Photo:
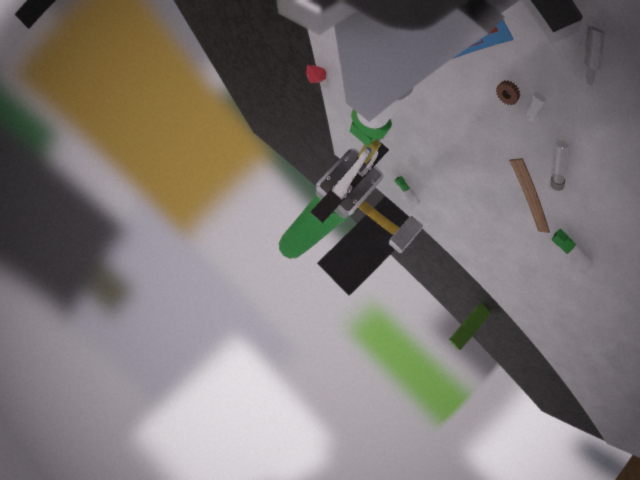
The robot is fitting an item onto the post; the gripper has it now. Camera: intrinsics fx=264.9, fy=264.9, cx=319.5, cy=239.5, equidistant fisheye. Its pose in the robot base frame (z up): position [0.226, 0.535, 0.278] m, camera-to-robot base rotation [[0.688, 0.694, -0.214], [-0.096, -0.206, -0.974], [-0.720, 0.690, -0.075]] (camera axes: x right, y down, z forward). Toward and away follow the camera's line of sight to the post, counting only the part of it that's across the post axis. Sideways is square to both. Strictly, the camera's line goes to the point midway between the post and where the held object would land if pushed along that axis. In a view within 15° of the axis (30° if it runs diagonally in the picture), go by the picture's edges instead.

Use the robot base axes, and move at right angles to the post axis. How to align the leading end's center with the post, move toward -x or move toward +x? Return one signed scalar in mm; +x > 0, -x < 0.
8.3
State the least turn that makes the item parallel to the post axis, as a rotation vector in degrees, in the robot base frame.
[-3, 1, 0]
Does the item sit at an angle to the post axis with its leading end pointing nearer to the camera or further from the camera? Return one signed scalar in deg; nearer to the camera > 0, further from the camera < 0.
-3
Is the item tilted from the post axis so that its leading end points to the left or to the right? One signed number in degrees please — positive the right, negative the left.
1
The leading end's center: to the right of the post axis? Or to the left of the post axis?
left
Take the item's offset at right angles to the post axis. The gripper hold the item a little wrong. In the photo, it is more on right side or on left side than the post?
Left side
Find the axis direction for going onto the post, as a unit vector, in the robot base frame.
[-0.23, -0.97, -0.06]
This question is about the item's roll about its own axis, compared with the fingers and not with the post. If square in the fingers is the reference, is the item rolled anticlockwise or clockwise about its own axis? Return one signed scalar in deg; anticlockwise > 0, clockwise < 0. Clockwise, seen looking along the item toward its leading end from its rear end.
0
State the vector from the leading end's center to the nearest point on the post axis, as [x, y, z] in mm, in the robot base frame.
[8.3, -1.7, -4.3]
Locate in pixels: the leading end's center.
x=364, y=132
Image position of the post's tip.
x=373, y=142
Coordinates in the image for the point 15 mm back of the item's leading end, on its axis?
x=368, y=124
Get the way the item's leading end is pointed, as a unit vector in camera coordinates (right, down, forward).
[0.01, -0.04, 1.00]
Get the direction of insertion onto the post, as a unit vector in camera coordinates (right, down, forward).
[-0.02, 0.00, 1.00]
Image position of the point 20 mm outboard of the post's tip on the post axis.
x=380, y=132
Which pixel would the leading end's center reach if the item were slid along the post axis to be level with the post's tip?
x=362, y=137
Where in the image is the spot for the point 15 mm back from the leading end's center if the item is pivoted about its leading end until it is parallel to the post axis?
x=368, y=123
